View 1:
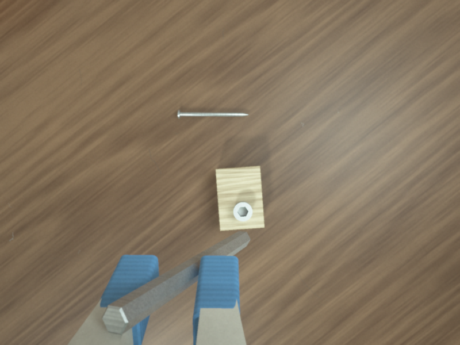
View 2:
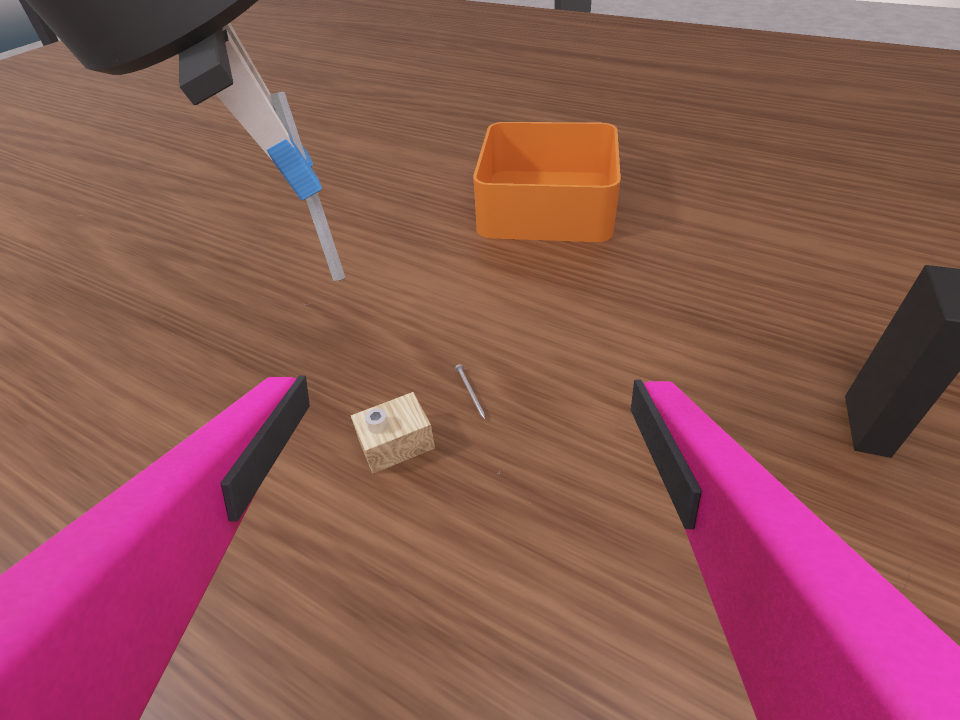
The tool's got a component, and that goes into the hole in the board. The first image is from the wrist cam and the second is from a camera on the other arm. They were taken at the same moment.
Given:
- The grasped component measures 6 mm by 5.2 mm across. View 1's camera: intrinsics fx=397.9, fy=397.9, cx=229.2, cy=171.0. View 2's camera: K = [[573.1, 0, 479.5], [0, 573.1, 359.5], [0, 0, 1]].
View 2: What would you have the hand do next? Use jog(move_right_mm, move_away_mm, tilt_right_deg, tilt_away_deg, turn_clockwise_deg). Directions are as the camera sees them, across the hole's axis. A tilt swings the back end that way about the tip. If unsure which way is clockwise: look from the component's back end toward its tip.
jog(-1.0, -2.2, 3, -20, -5)
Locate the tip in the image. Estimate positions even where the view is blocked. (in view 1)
[242, 238]
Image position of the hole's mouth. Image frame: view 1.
[242, 211]
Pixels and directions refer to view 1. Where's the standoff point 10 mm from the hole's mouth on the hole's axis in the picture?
[243, 213]
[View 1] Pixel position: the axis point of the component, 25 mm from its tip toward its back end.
[215, 255]
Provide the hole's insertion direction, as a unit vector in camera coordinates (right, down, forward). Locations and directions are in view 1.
[0.01, -0.02, 1.00]
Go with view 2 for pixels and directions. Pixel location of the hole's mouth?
[375, 416]
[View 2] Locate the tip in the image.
[339, 279]
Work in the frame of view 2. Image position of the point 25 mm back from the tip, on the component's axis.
[320, 221]
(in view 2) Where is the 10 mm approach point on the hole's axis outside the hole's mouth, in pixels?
[372, 404]
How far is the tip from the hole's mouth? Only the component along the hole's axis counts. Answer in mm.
88.8 mm
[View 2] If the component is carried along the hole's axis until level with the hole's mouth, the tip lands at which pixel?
[376, 412]
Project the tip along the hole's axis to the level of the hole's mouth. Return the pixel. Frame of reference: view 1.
[239, 209]
